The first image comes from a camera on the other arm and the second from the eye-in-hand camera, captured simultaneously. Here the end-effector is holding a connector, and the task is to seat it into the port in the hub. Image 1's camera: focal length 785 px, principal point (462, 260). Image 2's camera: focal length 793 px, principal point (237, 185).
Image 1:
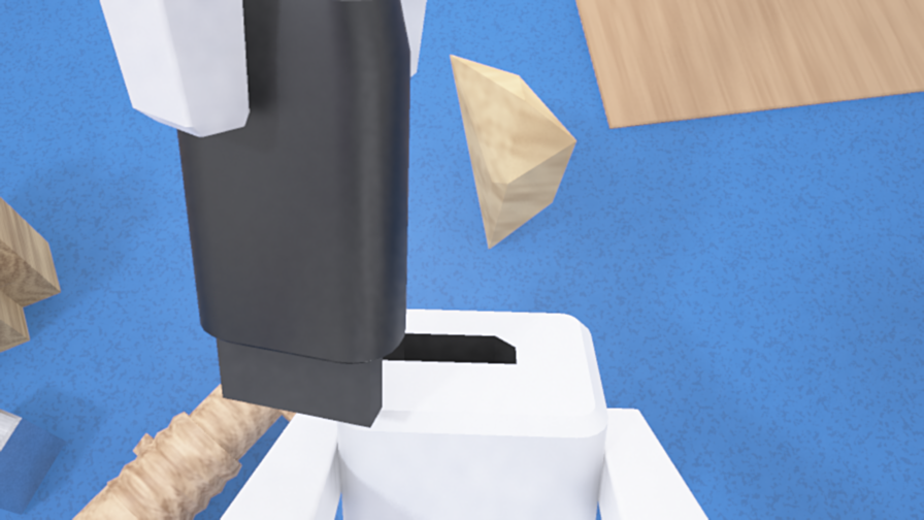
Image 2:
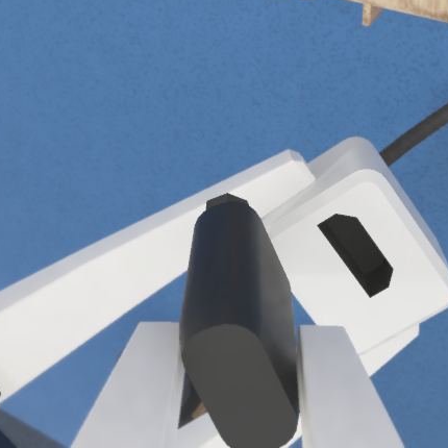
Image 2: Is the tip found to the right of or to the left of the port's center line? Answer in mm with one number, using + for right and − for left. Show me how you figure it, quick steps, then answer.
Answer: Tip at (243, 236), port at (359, 252)
Gap along the axis ≈ 2.9 mm
Pushed straight in, it lands at (244, 230)
Its miss has a component of 113.0 px left
Scale that way ≈ 4.85 px/mm
Offset = 113.0 / 4.85 = 23.3 mm
=> -23.3
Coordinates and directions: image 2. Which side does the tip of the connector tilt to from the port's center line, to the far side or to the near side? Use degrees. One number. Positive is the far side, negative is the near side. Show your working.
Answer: If it were straight, the connector would be seen about 25° from end-on
It's seen about 26° from end-on
Its rear end leans 26 - 25 = 1° to the far side, so its tip points to the near side
=> -1
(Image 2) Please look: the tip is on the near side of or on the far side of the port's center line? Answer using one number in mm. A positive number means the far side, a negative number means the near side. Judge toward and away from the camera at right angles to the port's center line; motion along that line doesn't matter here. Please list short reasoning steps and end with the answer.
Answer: Image 2: tip at (243, 236), port at (359, 252)
Image 1: tip at (307, 397), port at (448, 347)
Let g be the gap along the axis, d the offset away from image 2's camera, and s the offset to the right in image 2
s ≈ -23.3 mm
In image 2 it looks -8.3 mm out along the axis: 0.45 g + 0.88 d + 0.14 s = -8.3
In image 1 it looks -6.6 mm out along the axis: 0.83 g - 0.29 d + 0.47 s = -6.6
Solving: g = 2.8 mm, d = -7.1 mm
=> -7.1
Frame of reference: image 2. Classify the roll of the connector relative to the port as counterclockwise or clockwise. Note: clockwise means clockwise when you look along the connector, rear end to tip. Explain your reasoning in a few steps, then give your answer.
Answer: Across its tip, its midline runs from (226, 242) to (260, 229)
Matched to the port, that would run from (228, 245) to (258, 226)
So it's rolled about 12° clockwise
=> clockwise
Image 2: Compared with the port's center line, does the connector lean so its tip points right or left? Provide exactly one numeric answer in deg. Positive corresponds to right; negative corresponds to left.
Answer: -1
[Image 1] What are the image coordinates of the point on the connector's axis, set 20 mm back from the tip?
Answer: (300, 260)
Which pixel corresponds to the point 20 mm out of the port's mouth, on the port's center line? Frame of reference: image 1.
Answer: (449, 227)
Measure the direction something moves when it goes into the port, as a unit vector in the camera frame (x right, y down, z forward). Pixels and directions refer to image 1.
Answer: [-0.02, 0.89, 0.46]
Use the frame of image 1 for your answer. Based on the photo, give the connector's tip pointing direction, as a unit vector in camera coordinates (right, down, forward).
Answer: [-0.05, 0.89, 0.45]
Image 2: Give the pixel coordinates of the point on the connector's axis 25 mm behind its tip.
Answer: (242, 298)
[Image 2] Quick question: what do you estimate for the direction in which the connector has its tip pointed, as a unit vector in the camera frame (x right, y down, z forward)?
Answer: [0.02, -0.38, 0.93]
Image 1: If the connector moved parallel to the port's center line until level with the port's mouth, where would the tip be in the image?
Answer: (308, 414)
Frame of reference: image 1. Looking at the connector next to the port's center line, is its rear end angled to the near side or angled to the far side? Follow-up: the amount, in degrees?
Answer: 0°
